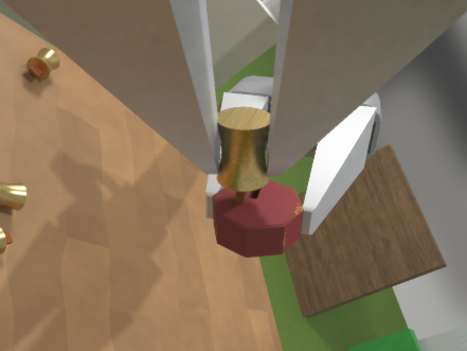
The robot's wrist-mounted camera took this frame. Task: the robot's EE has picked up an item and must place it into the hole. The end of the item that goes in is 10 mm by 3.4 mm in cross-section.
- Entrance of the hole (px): [254, 191]
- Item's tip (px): [242, 198]
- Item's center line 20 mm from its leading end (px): [243, 157]
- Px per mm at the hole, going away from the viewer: 1.2
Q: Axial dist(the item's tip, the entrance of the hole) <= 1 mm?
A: Yes
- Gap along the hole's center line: 0 mm
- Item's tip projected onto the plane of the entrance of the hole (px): [242, 198]
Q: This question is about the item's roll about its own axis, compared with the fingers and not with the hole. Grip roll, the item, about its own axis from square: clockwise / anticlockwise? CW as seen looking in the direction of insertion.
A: Clockwise
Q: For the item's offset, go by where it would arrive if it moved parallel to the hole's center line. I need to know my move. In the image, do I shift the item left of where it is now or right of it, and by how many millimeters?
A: Right of it, 5 mm
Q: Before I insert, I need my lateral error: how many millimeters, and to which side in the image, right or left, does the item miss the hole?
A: 5 mm, left
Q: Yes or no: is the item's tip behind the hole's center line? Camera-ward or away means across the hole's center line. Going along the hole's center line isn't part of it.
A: No
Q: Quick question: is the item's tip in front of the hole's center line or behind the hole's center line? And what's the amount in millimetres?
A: In front, 6 mm
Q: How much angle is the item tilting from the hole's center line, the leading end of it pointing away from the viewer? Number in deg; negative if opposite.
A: 0
